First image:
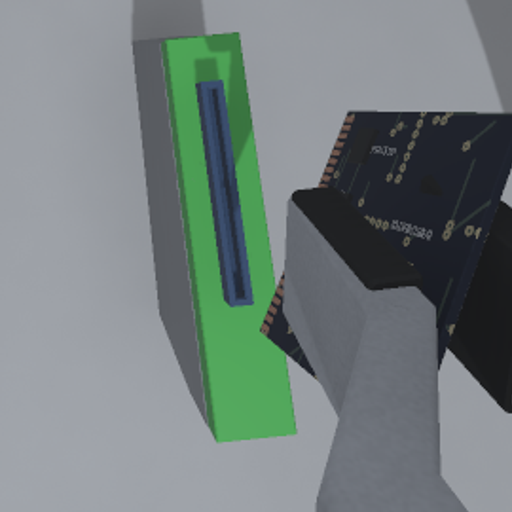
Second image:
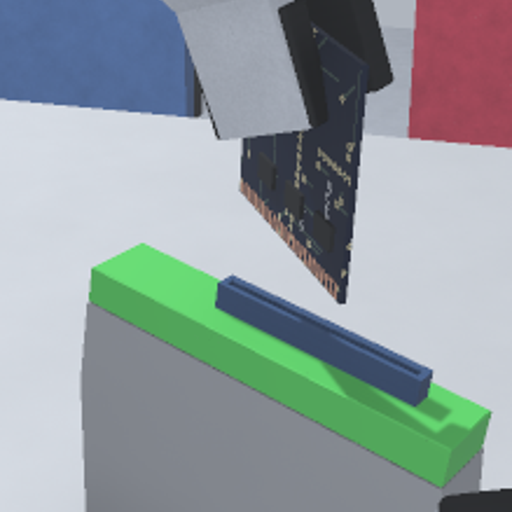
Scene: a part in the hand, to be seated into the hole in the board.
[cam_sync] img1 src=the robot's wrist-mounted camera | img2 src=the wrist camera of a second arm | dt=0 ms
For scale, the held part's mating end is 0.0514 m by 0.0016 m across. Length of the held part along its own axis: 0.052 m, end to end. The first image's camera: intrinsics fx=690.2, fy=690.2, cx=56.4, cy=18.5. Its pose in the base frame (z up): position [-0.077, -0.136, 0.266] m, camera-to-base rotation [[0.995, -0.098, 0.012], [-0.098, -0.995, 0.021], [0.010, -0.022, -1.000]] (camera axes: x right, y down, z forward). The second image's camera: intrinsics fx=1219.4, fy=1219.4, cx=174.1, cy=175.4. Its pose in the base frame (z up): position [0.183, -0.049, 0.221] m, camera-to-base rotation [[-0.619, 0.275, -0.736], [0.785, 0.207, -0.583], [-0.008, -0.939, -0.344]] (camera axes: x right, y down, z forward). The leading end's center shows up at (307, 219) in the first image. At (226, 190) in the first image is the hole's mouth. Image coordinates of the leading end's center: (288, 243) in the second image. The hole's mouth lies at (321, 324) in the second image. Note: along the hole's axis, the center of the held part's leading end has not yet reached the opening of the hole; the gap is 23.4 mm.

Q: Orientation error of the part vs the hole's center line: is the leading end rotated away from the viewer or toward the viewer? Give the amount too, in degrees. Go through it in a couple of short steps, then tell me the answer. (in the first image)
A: Leading end at (307, 219)
50 mm back along its center line: (458, 274)
If it were straight, that would be at (428, 260)
The difference has a component of 33.5 px away from the viewer
At about 7.04 px/mm, that's 33.5 / 7.04 = 4.8 mm
Its tail end leans asin(4.8 / 50) = 6° that way, so its leading end points toward the viewer
Final answer: 6° toward
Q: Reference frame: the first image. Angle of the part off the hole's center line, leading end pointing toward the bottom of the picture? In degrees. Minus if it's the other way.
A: 0
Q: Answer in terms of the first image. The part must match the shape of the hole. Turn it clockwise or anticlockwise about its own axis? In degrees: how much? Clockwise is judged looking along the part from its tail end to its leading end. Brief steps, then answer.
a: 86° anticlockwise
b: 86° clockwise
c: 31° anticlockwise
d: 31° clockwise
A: Across its leading end, its midline runs from (263, 329) to (349, 115)
Matched to the hole, that would run from (324, 339) to (292, 104)
So it's rolled about 31° clockwise
Final answer: c
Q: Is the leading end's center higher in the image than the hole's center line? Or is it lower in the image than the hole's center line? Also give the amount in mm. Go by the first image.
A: 0.4 mm lower
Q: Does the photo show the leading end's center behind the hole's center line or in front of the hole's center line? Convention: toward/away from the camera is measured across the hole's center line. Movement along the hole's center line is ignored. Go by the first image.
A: Behind
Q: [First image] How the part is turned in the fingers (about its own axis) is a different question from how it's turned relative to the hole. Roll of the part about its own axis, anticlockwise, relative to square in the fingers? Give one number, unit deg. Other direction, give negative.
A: -31
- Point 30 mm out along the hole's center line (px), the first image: (260, 201)
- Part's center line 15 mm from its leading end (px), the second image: (292, 182)
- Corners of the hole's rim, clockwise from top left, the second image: (229, 283), (234, 280), (421, 370), (417, 374)
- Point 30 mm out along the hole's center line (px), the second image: (342, 210)
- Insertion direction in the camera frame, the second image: [-0.10, 0.90, 0.42]
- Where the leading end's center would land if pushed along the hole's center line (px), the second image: (273, 333)
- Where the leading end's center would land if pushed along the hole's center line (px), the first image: (274, 208)
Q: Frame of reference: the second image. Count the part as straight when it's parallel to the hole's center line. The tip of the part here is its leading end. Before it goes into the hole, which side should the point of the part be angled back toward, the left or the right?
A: It should be angled back toward the left.
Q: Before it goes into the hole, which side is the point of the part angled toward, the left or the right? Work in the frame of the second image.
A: It's angled toward the right.
